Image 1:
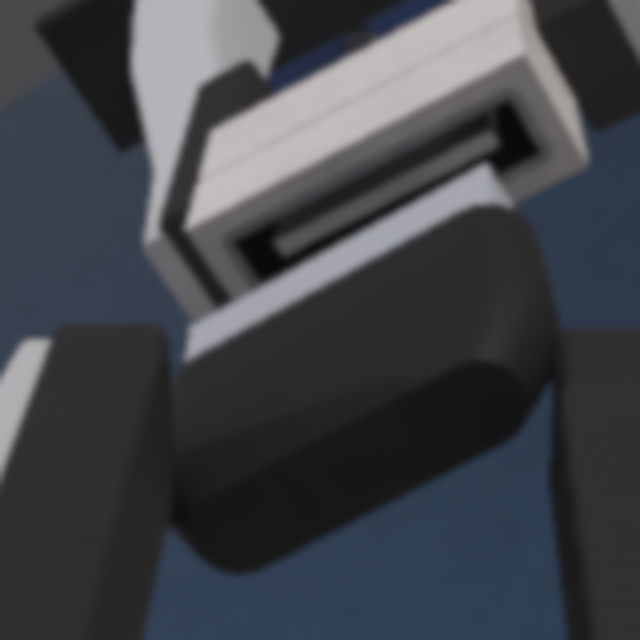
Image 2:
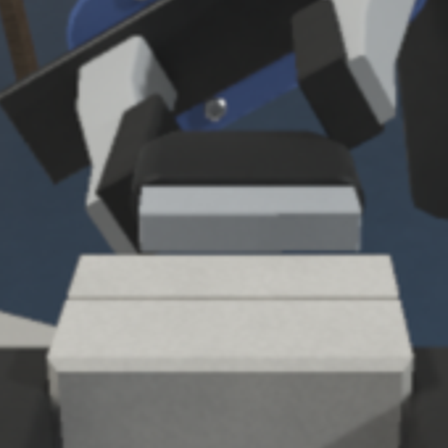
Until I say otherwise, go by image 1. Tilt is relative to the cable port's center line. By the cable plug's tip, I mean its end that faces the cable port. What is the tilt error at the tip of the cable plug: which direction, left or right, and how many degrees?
Left, 2°
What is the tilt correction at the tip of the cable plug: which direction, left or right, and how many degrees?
Right, 2°
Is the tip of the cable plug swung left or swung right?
It's swung left.
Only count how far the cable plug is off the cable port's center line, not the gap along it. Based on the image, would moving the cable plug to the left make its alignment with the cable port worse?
Yes
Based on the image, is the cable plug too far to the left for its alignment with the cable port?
Yes
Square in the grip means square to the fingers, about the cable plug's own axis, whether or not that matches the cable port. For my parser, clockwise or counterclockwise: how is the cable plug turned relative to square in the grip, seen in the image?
counterclockwise
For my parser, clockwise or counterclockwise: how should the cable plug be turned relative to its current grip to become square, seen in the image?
clockwise
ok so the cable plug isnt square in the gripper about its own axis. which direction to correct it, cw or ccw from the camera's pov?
cw
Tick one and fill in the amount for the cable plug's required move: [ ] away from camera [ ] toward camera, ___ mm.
Away from camera, 0.8 mm
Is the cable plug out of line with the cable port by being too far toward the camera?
Yes
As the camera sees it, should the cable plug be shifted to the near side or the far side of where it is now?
the far side
